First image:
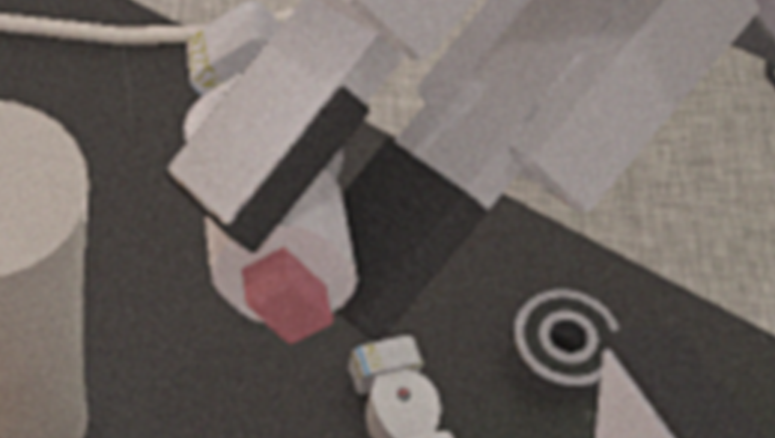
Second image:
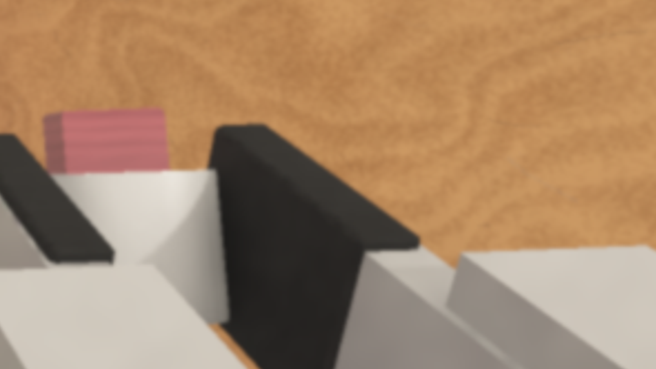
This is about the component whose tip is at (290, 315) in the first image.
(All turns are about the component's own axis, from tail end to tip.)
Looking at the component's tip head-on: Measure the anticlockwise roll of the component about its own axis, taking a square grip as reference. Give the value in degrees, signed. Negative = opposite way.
-6
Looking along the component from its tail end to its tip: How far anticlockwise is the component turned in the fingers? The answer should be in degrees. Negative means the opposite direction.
6
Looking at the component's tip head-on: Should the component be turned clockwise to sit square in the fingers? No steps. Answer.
no
